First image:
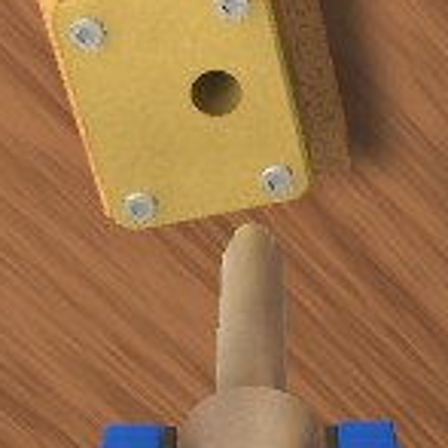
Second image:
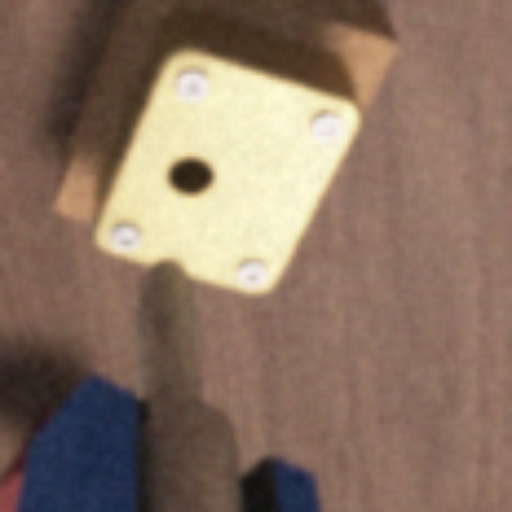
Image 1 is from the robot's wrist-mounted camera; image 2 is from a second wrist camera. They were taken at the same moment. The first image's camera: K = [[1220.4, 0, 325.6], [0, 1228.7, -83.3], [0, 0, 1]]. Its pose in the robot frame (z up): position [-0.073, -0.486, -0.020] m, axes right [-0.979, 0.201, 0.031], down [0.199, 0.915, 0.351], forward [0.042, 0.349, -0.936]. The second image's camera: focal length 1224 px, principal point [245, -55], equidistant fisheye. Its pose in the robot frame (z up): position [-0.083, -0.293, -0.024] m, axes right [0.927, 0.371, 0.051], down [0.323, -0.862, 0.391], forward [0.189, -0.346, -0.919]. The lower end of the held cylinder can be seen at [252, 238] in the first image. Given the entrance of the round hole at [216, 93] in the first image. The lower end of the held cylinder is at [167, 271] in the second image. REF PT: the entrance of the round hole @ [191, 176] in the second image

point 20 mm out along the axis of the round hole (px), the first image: [208, 162]
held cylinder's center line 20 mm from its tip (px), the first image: [251, 346]
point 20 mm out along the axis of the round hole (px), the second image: [192, 250]
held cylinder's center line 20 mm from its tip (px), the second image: [169, 364]
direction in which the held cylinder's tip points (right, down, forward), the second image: [-0.06, -0.35, 0.93]
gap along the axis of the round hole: 33.3 mm
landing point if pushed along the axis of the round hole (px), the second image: [168, 143]
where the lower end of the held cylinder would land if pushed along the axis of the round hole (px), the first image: [258, 112]

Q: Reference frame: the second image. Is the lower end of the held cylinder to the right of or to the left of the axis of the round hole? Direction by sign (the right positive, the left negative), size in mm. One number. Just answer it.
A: -3.6

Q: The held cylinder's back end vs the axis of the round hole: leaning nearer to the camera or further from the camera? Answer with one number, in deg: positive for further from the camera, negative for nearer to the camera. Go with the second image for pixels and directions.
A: -3

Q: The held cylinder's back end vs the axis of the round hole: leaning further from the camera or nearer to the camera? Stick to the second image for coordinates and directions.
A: nearer

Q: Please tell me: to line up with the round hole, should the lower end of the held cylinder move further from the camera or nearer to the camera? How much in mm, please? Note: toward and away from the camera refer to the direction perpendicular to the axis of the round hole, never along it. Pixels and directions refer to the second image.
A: further, 6.4 mm

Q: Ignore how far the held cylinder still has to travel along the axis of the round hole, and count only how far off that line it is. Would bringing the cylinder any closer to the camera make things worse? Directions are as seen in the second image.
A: Yes

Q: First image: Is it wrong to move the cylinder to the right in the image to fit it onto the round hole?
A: Yes

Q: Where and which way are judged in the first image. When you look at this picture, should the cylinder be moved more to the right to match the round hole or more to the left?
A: left
